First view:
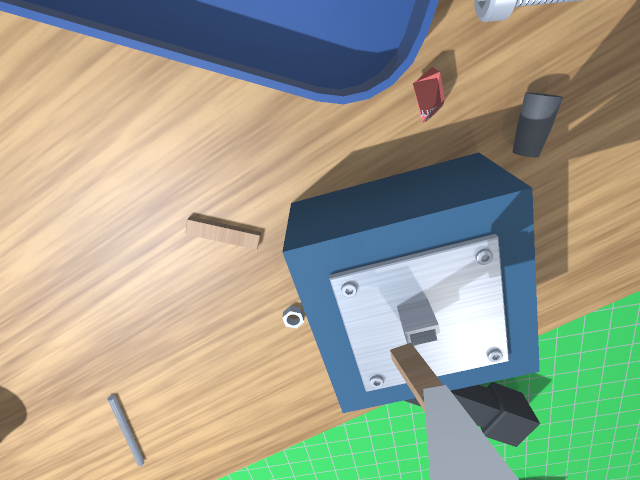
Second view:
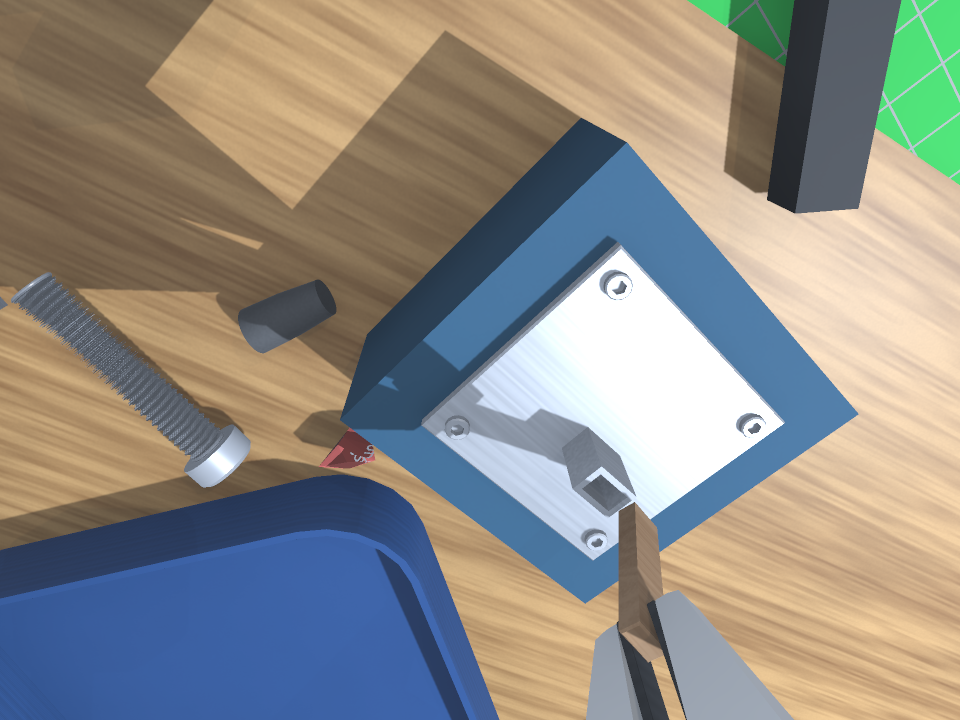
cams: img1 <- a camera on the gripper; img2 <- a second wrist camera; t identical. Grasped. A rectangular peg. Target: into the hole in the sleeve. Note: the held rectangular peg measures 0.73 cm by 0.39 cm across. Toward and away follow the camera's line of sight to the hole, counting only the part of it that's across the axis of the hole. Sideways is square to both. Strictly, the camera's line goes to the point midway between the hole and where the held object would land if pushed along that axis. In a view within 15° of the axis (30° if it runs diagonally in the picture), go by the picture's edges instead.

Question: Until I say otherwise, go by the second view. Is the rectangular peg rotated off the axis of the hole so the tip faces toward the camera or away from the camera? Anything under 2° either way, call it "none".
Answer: Away
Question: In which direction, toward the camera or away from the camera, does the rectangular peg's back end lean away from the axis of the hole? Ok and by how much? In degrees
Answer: Toward, 9.3°
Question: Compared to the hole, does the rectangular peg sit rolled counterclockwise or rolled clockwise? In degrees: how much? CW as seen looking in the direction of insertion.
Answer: Clockwise, 3.1°
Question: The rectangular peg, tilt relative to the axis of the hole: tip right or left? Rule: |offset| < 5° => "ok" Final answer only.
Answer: Right
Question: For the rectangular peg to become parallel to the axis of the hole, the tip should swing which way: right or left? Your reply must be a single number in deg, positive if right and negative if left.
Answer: -11.0
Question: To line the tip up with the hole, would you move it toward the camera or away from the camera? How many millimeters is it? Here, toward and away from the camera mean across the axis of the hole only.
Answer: Toward, 6.9 mm
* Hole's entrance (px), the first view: (423, 337)
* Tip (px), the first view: (400, 350)
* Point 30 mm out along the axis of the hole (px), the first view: (451, 415)
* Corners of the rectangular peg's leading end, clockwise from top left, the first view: (389, 349), (410, 341), (412, 352), (391, 359)
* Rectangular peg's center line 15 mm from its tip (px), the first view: (420, 379)
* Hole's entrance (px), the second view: (604, 493)
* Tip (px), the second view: (637, 518)
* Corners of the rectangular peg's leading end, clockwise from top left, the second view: (618, 509), (634, 500), (657, 526), (640, 535)
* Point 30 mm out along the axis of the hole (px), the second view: (645, 614)
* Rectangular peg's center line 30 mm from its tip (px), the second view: (643, 631)
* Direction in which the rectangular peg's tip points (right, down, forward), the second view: [0.21, -0.37, 0.91]
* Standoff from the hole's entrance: 2.2 mm
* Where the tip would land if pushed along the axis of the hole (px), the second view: (635, 511)
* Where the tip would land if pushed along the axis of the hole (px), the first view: (399, 346)
